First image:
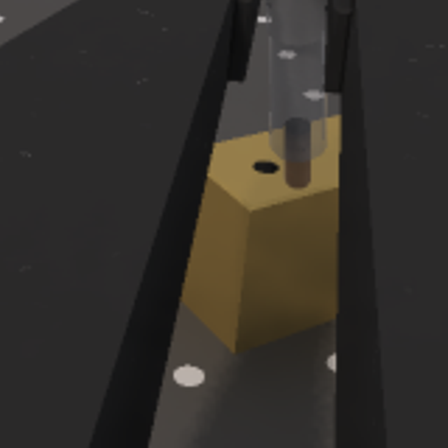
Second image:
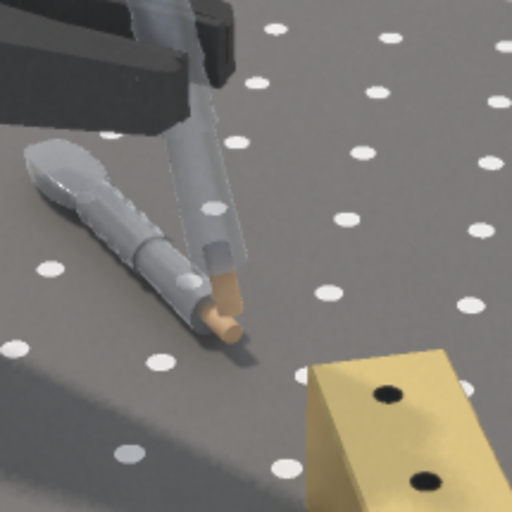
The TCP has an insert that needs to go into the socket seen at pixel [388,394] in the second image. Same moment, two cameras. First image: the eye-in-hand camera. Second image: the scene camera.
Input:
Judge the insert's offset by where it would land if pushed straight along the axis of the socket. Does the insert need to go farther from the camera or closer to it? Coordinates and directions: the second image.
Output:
Closer to the camera, by 5.4 mm.
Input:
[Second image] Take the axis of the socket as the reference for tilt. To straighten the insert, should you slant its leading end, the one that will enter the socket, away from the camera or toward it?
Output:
away
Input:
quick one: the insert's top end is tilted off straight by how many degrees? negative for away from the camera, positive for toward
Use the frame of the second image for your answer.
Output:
-12°
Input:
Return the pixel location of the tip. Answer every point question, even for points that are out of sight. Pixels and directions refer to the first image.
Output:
[297, 180]
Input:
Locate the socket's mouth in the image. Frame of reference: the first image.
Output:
[266, 167]
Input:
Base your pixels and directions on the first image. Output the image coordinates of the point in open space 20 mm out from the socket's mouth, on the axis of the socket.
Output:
[278, 57]
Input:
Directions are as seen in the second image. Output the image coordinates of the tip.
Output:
[231, 312]
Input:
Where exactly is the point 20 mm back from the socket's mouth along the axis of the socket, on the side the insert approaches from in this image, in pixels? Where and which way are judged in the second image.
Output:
[392, 280]
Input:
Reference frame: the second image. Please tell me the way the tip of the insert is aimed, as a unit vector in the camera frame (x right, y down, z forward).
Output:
[0.19, 0.92, 0.35]
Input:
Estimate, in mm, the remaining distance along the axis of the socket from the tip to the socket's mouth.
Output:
10.6 mm
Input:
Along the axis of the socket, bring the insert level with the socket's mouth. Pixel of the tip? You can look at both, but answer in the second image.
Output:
[231, 371]
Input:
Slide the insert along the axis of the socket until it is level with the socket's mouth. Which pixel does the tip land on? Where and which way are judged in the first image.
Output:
[290, 243]
